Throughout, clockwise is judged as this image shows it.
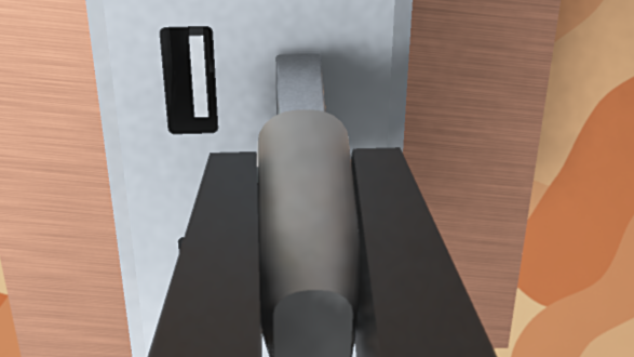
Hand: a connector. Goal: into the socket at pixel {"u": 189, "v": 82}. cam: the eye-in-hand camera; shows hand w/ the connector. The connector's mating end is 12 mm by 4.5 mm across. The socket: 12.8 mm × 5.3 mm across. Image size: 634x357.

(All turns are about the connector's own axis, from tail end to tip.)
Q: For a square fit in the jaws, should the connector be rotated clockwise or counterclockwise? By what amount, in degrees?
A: 0 degrees
